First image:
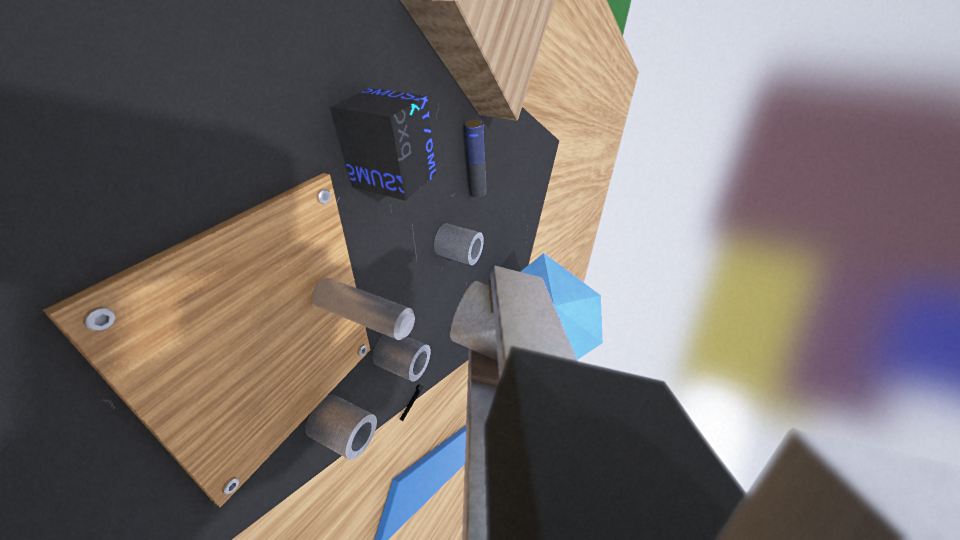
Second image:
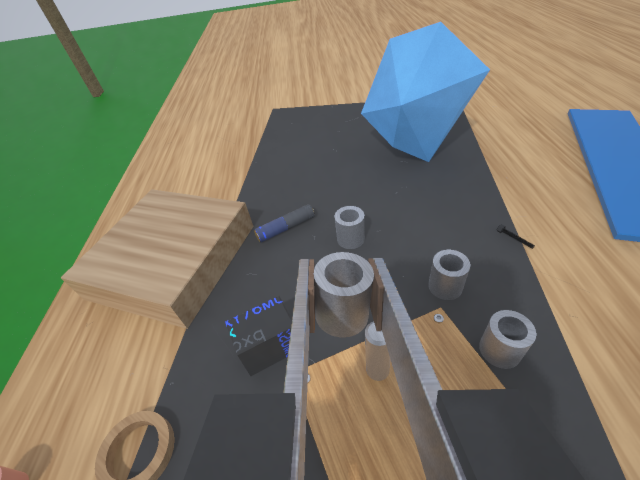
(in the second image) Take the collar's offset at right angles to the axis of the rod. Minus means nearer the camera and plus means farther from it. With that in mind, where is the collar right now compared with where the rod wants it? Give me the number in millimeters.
-5 mm

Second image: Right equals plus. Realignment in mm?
14 mm

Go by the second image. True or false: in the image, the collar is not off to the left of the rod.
False

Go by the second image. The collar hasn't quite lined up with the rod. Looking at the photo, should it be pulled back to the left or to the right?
It should be pulled back to the right.

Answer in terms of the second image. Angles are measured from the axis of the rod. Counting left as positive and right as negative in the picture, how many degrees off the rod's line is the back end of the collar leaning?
-5°

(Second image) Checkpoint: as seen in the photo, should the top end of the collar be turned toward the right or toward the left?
left

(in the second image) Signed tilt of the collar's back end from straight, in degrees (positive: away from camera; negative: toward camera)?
+5°

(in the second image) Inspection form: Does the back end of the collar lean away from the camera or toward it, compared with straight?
The back end leans 5° away from the camera.

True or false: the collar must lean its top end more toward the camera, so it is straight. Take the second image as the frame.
True
